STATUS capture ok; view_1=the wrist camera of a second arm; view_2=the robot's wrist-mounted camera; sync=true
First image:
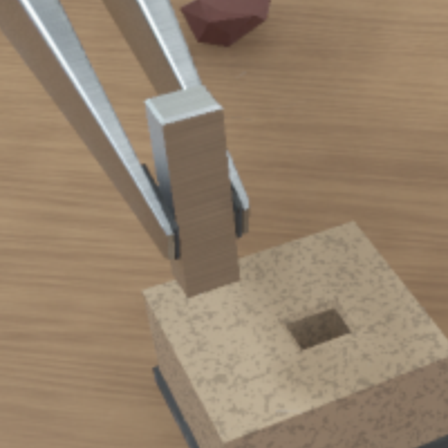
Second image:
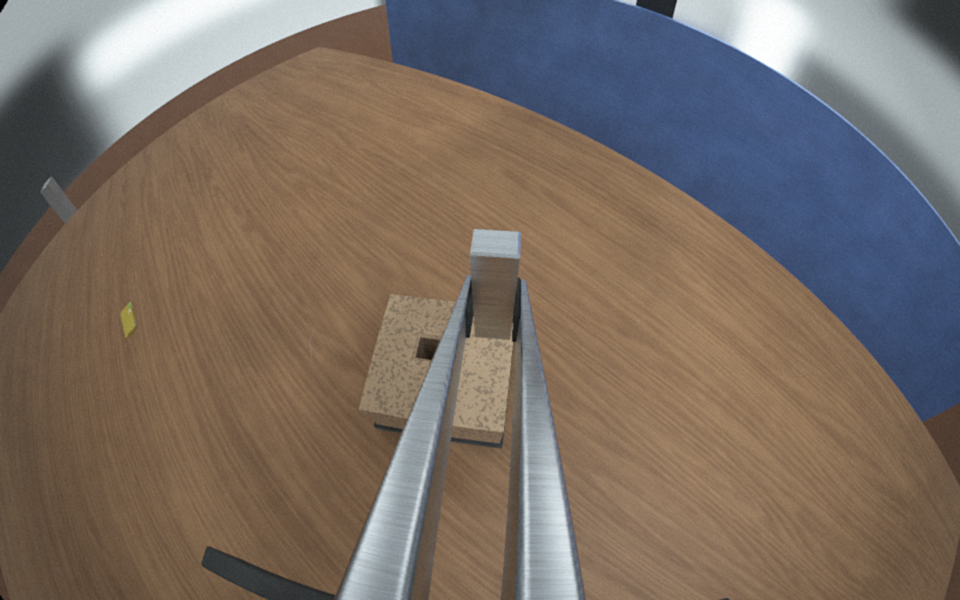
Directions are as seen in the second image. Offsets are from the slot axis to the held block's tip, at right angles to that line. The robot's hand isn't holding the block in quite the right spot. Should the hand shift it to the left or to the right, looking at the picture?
It should shift it to the left.

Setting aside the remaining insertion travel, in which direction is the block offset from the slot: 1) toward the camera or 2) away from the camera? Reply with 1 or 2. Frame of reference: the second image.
1

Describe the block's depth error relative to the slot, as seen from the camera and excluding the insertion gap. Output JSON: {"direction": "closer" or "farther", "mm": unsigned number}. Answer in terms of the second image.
{"direction": "closer", "mm": 7.8}
